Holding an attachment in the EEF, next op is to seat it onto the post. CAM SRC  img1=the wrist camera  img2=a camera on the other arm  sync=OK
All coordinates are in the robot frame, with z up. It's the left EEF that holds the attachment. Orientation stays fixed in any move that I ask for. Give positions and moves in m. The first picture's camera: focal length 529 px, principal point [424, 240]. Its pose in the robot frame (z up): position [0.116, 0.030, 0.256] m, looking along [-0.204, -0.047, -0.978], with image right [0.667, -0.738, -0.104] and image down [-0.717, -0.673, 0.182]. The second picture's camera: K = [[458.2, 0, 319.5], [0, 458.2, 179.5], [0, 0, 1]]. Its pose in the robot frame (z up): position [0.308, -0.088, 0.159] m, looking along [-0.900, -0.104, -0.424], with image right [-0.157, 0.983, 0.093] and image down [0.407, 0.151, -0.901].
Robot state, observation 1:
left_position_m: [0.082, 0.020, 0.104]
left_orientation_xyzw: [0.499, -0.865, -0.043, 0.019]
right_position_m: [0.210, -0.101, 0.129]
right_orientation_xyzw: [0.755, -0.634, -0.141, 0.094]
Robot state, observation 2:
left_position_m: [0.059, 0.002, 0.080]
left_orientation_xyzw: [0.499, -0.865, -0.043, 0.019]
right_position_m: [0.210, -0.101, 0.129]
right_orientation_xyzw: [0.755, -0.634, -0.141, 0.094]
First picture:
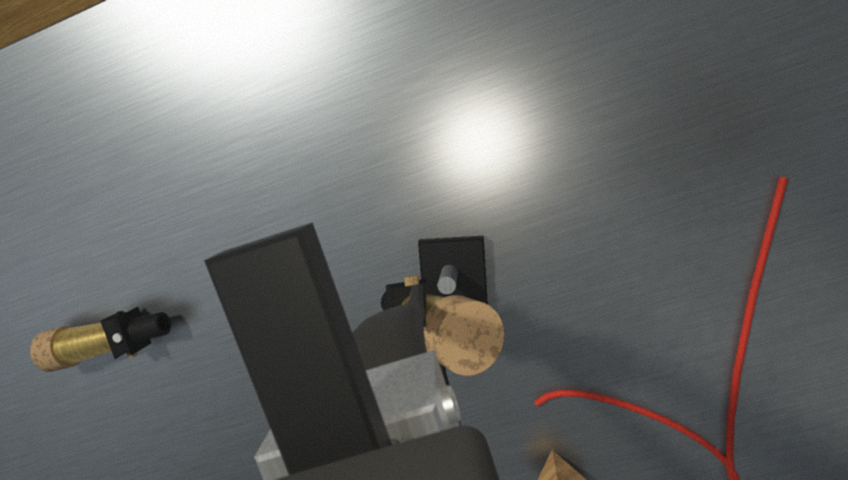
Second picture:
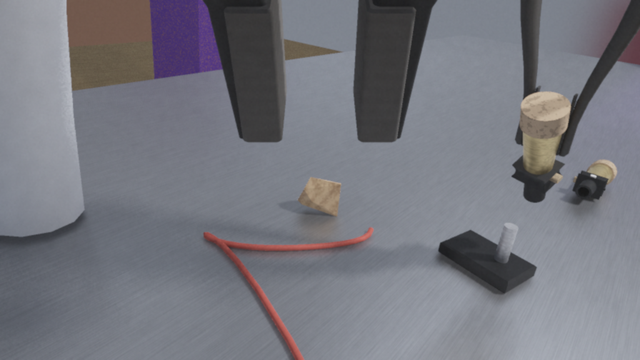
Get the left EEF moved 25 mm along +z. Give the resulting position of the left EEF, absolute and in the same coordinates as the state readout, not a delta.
[0.059, 0.002, 0.105]
